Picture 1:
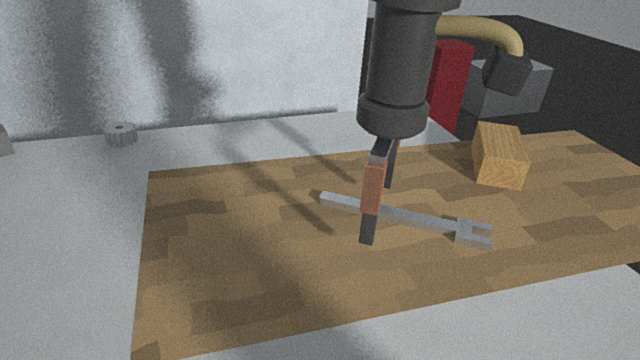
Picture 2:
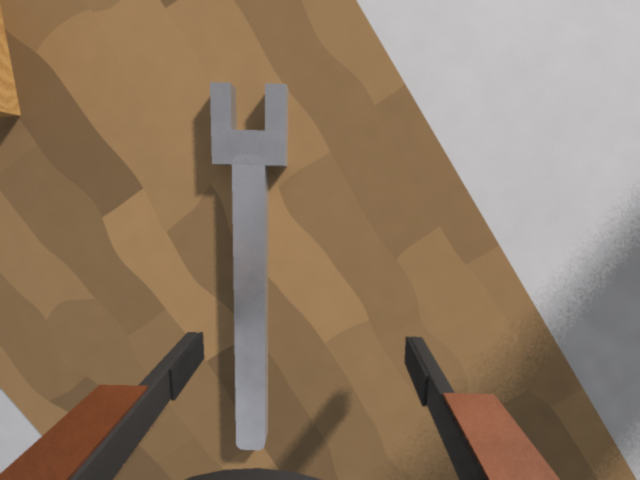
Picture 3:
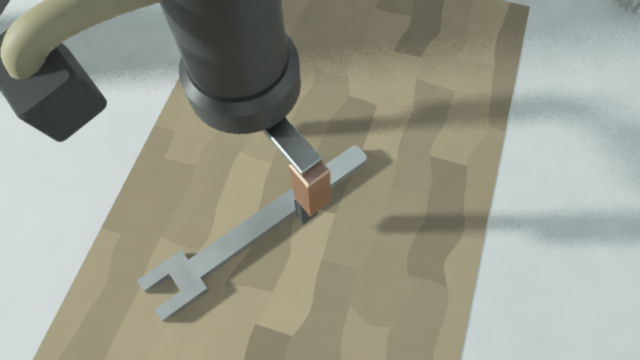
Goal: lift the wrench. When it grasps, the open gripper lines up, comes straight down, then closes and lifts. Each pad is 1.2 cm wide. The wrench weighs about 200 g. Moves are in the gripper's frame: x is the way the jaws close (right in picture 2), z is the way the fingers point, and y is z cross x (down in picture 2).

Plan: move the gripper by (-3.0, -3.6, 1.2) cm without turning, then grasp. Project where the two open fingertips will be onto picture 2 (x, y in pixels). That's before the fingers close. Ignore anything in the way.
(144, 257) and (336, 260)

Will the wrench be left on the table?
Yes.

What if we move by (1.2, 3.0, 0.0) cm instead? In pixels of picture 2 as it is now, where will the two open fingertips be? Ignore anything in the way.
(233, 407) and (427, 412)

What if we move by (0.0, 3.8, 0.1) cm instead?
(208, 421) and (400, 426)

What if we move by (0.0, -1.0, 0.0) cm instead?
(202, 323) and (406, 327)
